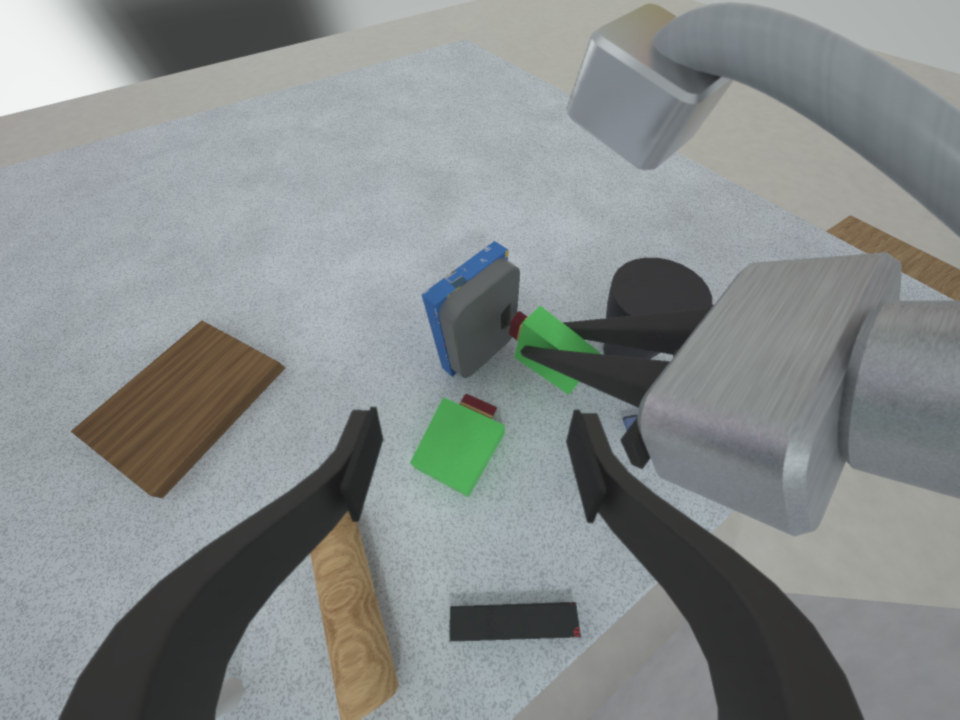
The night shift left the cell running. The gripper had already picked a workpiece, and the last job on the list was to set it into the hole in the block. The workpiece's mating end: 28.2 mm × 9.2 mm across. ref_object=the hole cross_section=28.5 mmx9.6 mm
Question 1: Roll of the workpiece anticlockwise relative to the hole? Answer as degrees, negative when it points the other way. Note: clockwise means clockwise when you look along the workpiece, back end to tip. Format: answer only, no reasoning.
0
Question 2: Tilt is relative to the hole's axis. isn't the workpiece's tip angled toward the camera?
yes
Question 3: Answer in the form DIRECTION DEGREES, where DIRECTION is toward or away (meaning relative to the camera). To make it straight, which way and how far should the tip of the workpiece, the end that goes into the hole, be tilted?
away 6
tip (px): (513, 324)
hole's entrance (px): (505, 318)
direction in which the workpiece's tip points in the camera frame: [-0.75, -0.59, 0.29]
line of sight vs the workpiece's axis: 74 deg
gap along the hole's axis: 7.9 mm
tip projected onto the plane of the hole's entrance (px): (505, 318)
